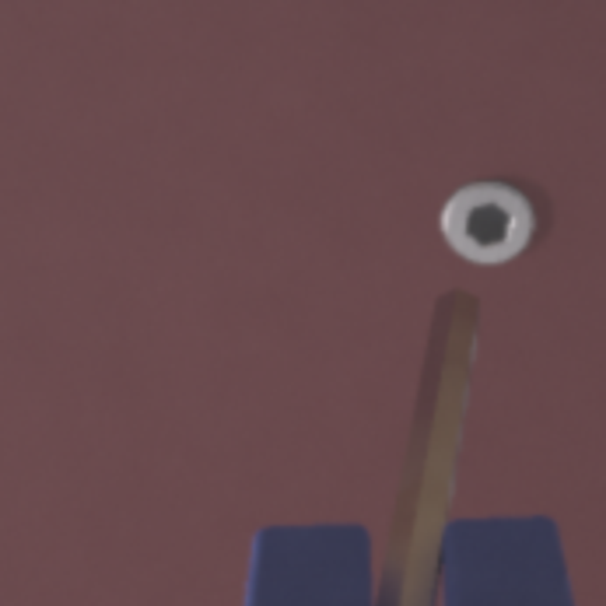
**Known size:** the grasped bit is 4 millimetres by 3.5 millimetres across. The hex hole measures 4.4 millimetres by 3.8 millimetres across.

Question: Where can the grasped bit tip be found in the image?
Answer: [458, 306]
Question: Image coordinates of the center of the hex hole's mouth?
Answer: [488, 225]
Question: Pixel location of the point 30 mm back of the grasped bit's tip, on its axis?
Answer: [412, 569]
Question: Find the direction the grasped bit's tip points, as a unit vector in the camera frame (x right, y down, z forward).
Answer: [0.13, -0.50, 0.86]
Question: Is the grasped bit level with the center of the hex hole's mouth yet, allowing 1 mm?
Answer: no
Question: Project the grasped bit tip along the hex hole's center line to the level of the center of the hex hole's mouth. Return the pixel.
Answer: [461, 214]
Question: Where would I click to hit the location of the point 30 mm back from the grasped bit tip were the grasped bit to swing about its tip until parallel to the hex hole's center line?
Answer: [452, 519]
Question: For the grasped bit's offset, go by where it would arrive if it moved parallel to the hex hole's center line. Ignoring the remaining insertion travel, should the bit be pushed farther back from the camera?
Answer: Yes.
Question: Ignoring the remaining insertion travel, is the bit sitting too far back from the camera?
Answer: No.
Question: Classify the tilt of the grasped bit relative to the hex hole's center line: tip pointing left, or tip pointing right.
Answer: right
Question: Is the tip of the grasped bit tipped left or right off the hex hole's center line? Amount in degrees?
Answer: right, 5 degrees
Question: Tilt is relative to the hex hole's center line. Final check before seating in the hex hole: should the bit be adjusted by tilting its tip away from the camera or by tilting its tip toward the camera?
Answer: It should be adjusted by tilting its tip 8° away from the camera.
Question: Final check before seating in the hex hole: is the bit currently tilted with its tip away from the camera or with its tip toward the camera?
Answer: It is tilted with its tip 8° toward the camera.
